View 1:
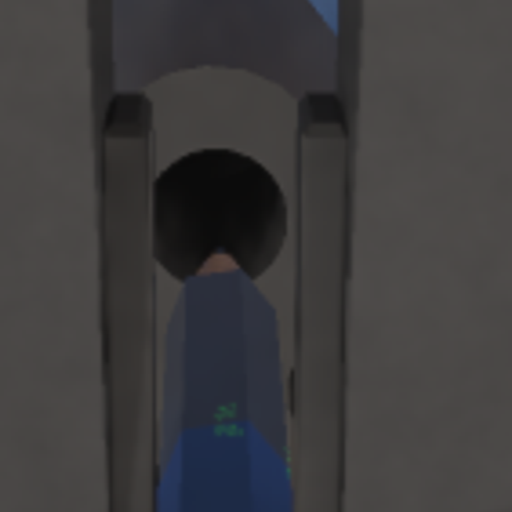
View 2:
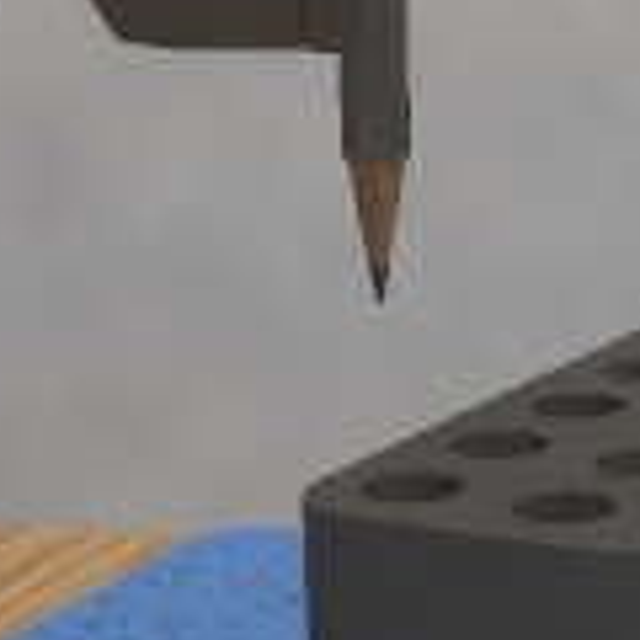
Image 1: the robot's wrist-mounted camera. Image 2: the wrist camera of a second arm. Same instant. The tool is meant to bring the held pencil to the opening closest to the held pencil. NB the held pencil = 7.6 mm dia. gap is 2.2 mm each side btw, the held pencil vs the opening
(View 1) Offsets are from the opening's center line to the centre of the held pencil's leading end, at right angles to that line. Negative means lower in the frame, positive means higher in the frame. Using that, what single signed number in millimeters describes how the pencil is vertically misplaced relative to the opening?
+3.0 mm
